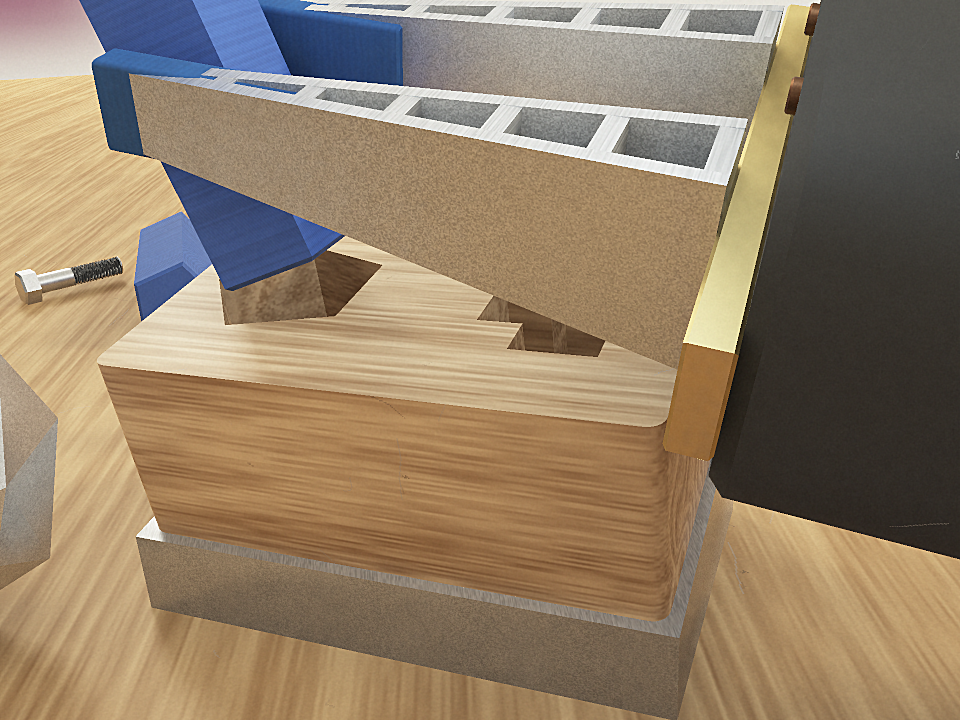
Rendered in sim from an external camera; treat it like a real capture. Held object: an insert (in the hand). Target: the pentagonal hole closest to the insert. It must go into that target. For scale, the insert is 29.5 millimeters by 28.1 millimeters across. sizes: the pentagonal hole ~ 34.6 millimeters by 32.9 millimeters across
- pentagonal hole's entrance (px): [295, 284]
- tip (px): [287, 259]
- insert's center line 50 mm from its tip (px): [168, 9]
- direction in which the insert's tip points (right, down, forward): [0.37, 0.87, 0.32]
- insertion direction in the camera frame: [0.11, 0.85, 0.52]
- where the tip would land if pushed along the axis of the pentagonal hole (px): [293, 286]

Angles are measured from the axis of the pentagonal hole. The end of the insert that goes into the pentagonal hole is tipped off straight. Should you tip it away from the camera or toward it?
away

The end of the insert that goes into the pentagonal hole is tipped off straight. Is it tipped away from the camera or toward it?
toward

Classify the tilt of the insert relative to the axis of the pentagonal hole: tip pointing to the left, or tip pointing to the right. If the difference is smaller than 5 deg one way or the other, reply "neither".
right

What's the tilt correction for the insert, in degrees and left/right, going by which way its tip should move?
12° left

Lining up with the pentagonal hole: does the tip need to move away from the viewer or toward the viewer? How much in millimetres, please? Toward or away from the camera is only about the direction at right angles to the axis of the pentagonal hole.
away, 0.5 mm
